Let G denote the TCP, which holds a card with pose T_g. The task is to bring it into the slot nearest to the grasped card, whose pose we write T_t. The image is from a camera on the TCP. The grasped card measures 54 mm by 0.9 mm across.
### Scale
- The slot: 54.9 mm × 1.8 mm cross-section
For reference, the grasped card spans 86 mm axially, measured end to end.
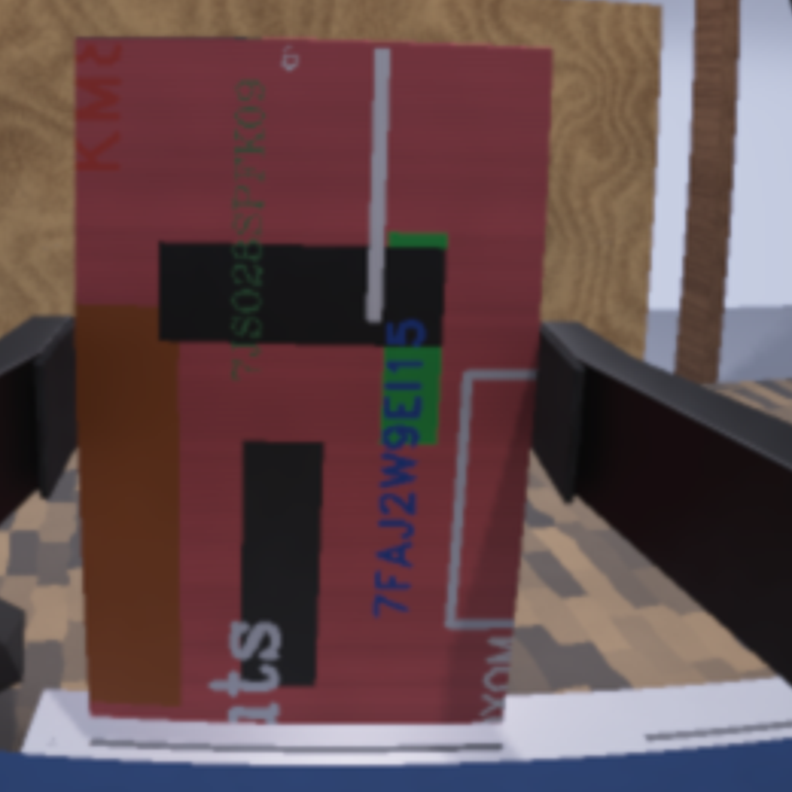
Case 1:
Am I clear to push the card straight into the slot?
Yes. It's lined up and straight, so slide it straight in.

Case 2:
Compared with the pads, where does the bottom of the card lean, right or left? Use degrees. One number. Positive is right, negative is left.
-0.5
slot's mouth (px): [297, 749]
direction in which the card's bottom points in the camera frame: [-0.02, 0.99, 0.16]
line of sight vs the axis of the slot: 55.8°
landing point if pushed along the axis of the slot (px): [296, 750]
